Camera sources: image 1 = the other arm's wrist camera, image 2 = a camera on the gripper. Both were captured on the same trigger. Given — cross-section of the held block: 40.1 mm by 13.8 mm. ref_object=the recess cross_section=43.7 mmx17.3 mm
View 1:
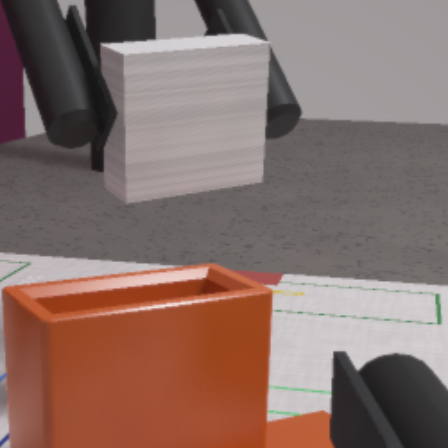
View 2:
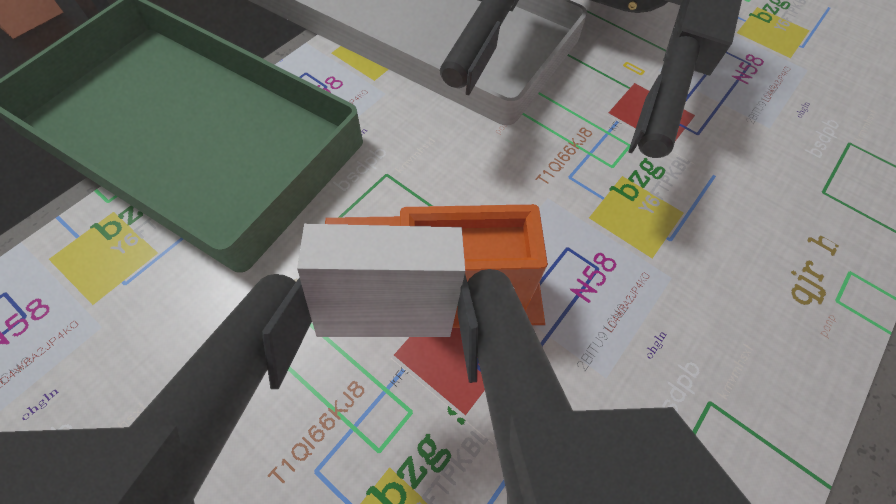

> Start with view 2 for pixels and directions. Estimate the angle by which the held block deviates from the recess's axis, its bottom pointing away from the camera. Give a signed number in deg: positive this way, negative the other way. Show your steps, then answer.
Bottom at (384, 316)
30 mm back along its center line: (383, 261)
If it were straight, that would be at (374, 276)
The difference has a component of 15.5 px farther from the camera
At about 3.51 px/mm, that's 15.5 / 3.51 = 4.4 mm
Its back end leans asin(4.4 / 30) = 8° that way, so its bottom points closer to the camera
Answer: -8

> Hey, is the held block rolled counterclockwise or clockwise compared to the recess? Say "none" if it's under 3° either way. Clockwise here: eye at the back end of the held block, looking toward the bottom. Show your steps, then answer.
Across its bottom, its midline runs from (318, 316) to (448, 317)
Matched to the recess, that would run from (318, 316) to (448, 317)
So it's rolled about 0°
Answer: none

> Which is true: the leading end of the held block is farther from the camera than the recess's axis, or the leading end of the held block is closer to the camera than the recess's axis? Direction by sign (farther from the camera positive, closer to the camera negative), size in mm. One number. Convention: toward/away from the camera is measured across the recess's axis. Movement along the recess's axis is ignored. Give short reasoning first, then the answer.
View 2: bottom at (384, 316), recess at (472, 236)
View 1: bottom at (184, 184), recess at (138, 288)
Let g be the gap along the axis, d the offset away from view 2's camera, and s the offset to the right in view 2
s ≈ -29.9 mm
In view 2 it looks -28.7 mm out along the axis: 0.5 g + 0.85 d + 0.14 s = -28.7
In view 1 it looks 27.5 mm out along the axis: 0.96 g - 0.24 d - 0.11 s = 27.5
Solving: g = 15.7 mm, d = -38.1 mm
Answer: -38.1

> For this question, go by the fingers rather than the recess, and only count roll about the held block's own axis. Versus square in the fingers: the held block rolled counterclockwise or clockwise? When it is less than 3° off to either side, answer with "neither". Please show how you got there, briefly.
Across its bottom, its midline runs from (318, 316) to (448, 317)
Square in the fingers, that would run from (319, 316) to (448, 317)
So it's rolled about 0°
Answer: neither

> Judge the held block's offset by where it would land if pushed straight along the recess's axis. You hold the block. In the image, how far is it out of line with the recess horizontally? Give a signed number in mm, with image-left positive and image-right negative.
+29.9 mm

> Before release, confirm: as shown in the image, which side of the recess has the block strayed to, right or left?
Left
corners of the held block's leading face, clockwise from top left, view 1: (104, 187), (236, 167), (262, 182), (126, 203)
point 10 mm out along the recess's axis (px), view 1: (138, 244)
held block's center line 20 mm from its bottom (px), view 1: (185, 109)
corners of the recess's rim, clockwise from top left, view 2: (414, 217), (526, 215), (532, 255), (414, 257)
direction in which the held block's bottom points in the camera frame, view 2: [-0.10, 0.58, 0.81]
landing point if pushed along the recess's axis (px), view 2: (389, 332)
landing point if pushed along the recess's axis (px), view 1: (183, 242)
